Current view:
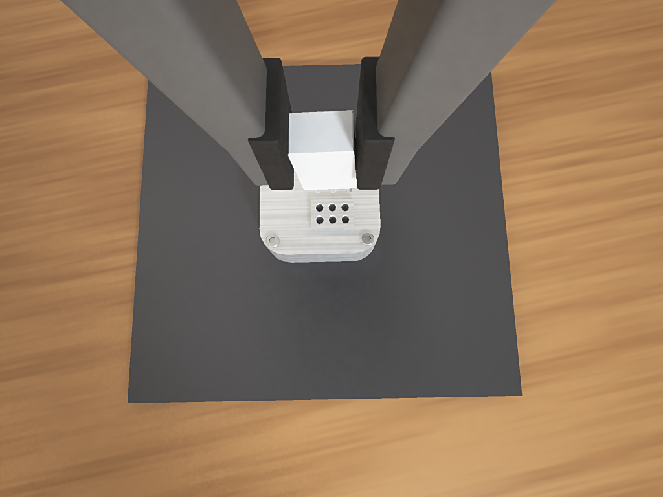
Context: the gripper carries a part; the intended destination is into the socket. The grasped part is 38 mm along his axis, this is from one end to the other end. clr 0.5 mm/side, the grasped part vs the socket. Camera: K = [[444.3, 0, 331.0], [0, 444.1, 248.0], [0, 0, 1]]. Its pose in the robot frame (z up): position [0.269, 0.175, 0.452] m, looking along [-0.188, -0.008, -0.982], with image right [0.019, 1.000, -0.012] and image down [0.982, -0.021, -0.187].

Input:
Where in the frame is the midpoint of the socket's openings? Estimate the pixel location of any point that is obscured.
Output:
(332,213)
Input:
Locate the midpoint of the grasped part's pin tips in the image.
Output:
(333,183)
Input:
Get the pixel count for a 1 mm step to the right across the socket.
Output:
2.5
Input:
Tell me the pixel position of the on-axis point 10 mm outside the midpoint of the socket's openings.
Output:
(332,206)
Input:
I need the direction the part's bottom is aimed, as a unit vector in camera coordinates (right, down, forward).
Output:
[0.08, 0.18, 0.98]
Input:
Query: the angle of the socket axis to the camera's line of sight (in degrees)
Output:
15 deg
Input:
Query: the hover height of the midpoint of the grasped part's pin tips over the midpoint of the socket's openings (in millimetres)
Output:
31.2 mm
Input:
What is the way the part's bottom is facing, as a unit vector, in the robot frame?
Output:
[0.00, 0.07, -1.00]
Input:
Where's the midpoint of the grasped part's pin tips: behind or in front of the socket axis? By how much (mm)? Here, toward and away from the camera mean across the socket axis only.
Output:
Behind, 1.9 mm
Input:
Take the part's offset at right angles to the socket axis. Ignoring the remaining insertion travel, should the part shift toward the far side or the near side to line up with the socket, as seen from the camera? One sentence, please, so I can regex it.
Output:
It should shift toward the near side.
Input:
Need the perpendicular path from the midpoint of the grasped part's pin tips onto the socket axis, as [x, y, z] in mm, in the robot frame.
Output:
[1.9, -0.6, 0.0]
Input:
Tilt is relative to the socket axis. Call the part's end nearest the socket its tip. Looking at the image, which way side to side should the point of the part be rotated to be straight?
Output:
Left
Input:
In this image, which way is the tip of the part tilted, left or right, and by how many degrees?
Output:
Right, 4 degrees
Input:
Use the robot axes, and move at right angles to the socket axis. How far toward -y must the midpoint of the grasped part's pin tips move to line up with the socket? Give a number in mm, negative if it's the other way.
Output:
+0.6
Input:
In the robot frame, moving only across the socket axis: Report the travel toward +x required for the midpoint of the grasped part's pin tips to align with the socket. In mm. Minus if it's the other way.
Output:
+1.9
